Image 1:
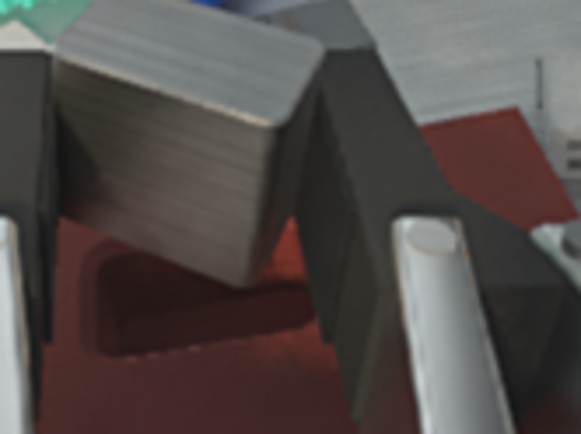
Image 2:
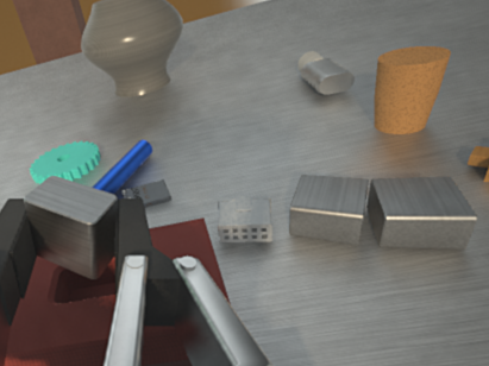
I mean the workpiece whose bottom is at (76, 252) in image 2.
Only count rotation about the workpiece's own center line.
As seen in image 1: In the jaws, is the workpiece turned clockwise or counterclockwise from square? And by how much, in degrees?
clockwise, 27°
